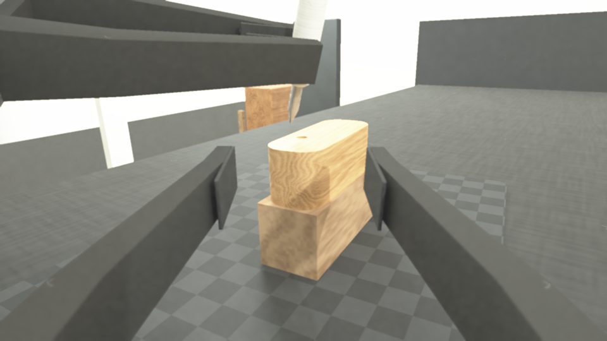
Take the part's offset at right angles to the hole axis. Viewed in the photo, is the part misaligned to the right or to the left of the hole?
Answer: Left
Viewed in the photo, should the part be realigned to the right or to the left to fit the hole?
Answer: Right
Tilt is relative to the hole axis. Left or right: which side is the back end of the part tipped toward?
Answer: Right
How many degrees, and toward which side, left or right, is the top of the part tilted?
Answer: 11 degrees, right
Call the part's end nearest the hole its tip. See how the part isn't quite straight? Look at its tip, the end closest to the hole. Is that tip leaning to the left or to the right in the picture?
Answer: Left
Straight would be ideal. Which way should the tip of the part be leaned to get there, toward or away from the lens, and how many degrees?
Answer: Toward the lens, 18°
